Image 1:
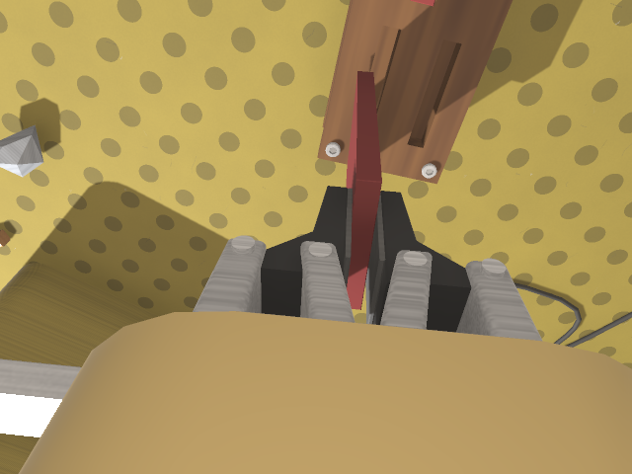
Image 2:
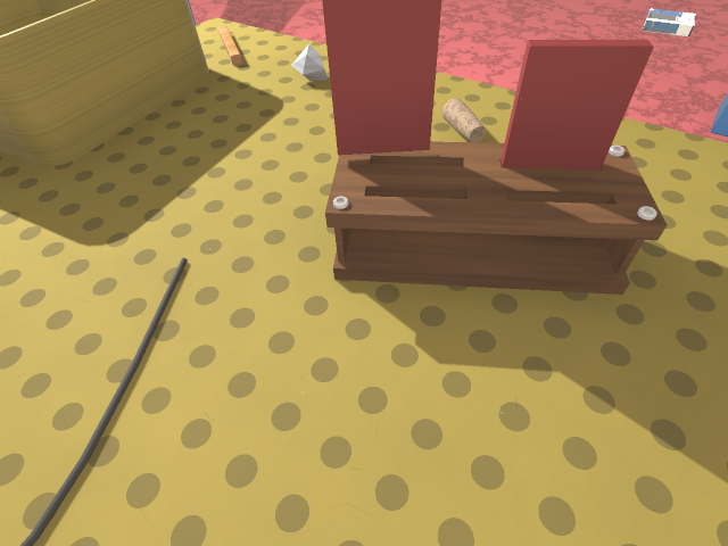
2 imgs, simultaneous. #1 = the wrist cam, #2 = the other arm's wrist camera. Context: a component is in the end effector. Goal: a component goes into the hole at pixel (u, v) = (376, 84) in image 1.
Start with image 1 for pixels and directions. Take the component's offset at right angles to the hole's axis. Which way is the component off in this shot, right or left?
It's off to the left.
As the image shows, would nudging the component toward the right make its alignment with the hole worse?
No
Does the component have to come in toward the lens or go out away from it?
in
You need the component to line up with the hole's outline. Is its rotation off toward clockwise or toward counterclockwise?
It's off toward counterclockwise.
